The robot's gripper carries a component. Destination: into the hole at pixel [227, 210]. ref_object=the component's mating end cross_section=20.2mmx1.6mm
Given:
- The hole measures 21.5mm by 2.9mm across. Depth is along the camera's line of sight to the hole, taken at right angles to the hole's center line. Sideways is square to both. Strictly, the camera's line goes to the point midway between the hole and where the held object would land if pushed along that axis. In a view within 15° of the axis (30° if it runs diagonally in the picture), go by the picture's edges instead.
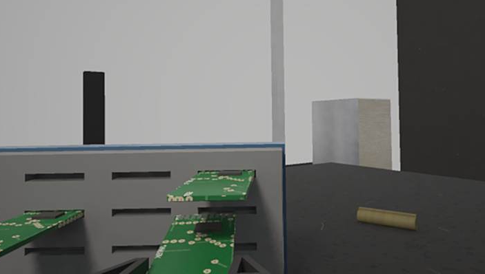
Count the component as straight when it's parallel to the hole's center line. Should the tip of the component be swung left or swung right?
It should be swung right.

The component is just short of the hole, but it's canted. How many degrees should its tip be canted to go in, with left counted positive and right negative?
-7°

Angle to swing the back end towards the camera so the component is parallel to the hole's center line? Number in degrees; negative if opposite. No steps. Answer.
+3

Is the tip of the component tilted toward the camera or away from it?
toward
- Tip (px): (206, 216)
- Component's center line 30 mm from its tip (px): (194, 258)
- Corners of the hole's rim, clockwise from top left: (197, 207), (256, 206), (256, 214), (197, 215)
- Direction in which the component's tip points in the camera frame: [-0.10, -0.08, 0.99]
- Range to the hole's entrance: 14.0 cm
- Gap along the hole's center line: 9.0 mm
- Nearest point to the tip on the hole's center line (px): (223, 217)
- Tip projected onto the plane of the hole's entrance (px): (210, 209)
